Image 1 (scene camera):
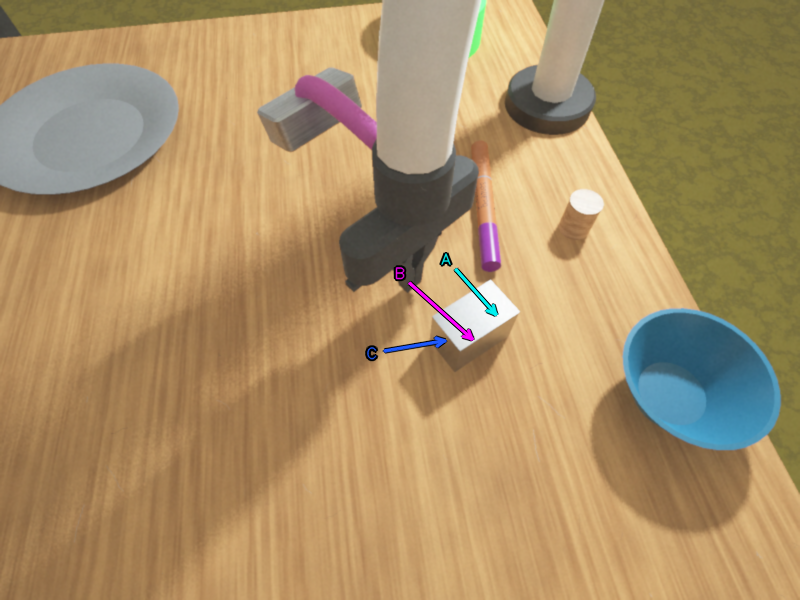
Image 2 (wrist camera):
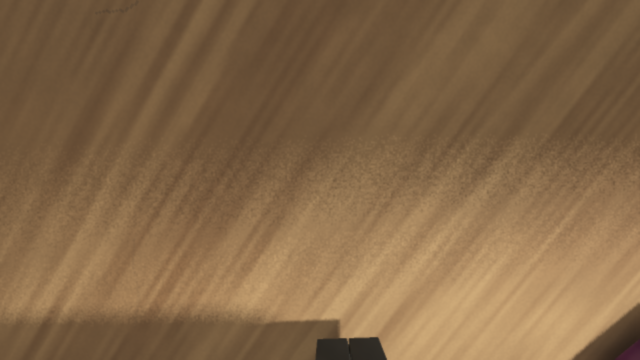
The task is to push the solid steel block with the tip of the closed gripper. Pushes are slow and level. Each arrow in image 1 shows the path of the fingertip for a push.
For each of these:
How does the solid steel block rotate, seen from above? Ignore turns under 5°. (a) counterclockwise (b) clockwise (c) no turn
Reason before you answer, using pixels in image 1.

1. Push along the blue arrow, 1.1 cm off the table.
Center of mass: [472, 326]
Path: [385, 350] to [444, 340]
Looking along the push, its line passes 0.3 cm right of the center of mass.
That leaves almost no lever to turn it.
Answer: c
